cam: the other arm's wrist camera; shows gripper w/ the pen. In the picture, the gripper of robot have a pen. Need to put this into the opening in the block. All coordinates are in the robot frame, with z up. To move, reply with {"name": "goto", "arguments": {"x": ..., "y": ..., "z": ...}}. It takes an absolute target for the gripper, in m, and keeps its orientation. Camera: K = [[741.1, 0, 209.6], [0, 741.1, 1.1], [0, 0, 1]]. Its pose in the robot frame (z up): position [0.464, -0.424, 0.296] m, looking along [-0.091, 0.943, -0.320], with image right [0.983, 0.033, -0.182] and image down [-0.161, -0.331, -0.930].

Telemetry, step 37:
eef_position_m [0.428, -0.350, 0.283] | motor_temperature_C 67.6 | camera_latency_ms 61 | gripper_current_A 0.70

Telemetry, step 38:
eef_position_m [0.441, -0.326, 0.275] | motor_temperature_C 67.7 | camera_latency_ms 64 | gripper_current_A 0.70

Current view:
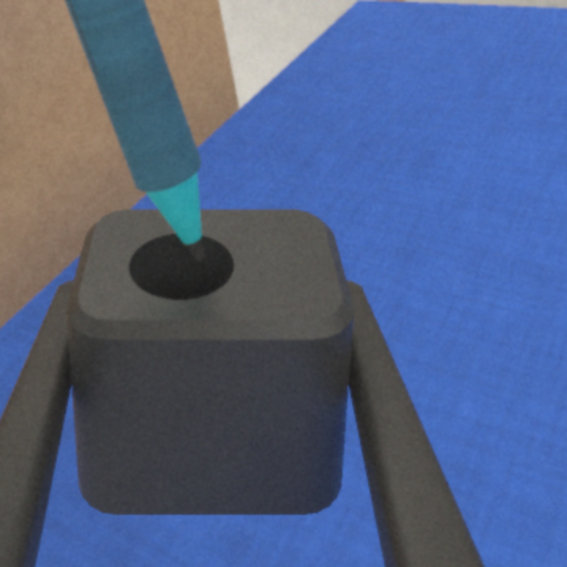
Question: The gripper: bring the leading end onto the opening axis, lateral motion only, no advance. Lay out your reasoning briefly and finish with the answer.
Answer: Now at [0.441, -0.326, 0.275]
Move by [-0.003, 0.001, 0.000]
x: 0.441 - 0.003 = 0.438
y: -0.326 + 0.001 = -0.325
z: 0.275 + 0.000 = 0.275
So: {"name": "goto", "arguments": {"x": 0.438, "y": -0.325, "z": 0.275}}

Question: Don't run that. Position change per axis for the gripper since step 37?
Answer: [0.013, 0.024, -0.008]
